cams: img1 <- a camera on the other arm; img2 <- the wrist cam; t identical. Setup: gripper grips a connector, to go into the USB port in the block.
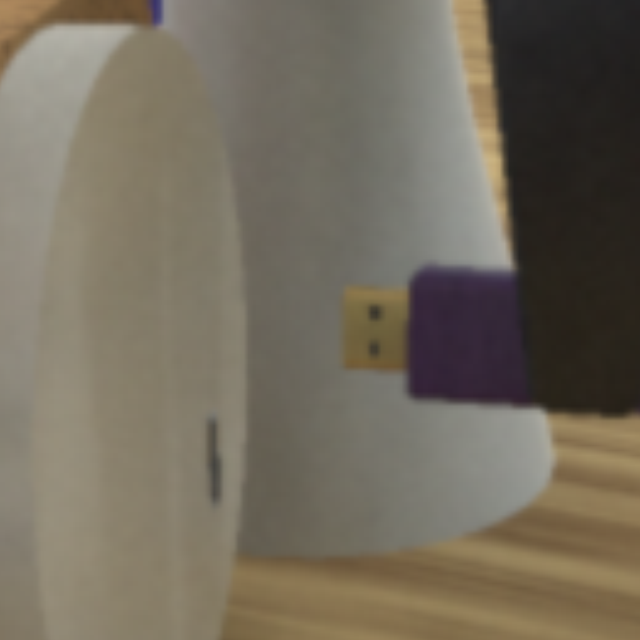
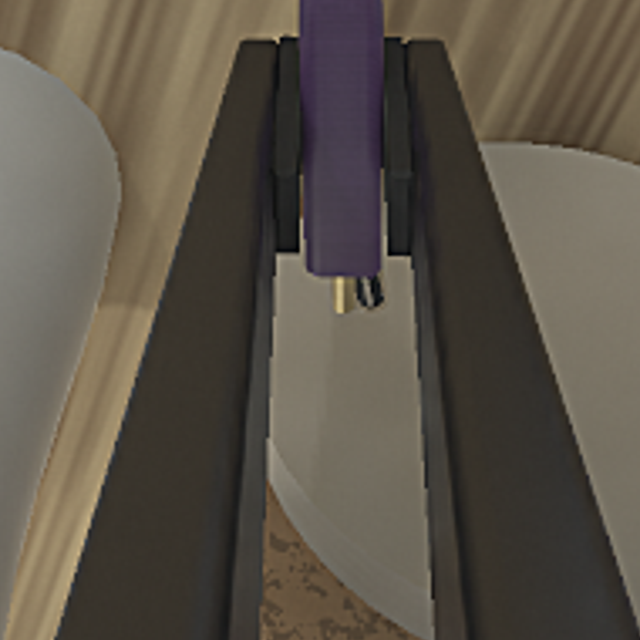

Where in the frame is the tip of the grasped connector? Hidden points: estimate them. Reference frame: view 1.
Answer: (344, 326)
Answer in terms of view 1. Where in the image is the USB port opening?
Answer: (213, 460)
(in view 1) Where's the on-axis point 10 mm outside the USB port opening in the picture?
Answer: (310, 465)
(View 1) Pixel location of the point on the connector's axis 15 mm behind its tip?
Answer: (493, 337)
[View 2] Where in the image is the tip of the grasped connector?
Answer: (343, 286)
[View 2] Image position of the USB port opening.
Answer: (366, 280)
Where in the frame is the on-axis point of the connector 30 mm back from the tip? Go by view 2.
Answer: (341, 66)
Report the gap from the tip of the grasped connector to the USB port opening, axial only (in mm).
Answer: 12.9 mm
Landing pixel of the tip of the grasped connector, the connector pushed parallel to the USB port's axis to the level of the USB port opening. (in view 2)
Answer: (343, 367)
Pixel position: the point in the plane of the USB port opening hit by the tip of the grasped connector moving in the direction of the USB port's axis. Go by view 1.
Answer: (218, 321)
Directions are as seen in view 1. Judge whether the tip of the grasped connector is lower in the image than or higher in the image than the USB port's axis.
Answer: Higher
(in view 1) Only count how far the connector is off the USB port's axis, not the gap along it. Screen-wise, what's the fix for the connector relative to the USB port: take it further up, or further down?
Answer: Take it further down on the screen.
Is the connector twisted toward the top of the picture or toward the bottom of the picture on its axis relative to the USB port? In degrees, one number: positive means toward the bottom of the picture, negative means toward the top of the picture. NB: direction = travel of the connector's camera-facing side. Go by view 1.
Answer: -9
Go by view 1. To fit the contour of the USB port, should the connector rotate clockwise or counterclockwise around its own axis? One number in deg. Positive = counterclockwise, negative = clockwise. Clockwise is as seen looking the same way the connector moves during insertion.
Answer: 9
